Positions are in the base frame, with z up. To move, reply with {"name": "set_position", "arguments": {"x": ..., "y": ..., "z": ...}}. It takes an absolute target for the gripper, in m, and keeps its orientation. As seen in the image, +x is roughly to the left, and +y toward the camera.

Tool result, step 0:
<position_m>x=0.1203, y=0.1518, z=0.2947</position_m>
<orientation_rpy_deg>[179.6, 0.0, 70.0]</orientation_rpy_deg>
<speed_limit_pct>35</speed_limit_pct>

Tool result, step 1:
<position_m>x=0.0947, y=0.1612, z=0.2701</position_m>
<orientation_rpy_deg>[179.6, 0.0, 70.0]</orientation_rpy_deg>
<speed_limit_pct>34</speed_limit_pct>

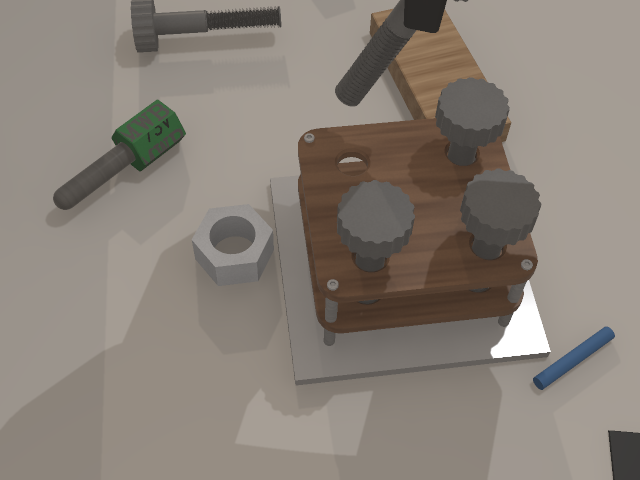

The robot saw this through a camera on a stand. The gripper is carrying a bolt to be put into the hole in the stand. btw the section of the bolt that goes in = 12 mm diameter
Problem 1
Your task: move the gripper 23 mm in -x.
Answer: {"name": "set_position", "arguments": {"x": 0.0717, "y": 0.1612, "z": 0.2701}}

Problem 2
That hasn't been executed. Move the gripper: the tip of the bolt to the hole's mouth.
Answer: {"name": "set_position", "arguments": {"x": 0.0918, "y": 0.1707, "z": 0.2387}}

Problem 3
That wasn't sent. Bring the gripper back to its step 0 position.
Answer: {"name": "set_position", "arguments": {"x": 0.1203, "y": 0.1518, "z": 0.2947}}
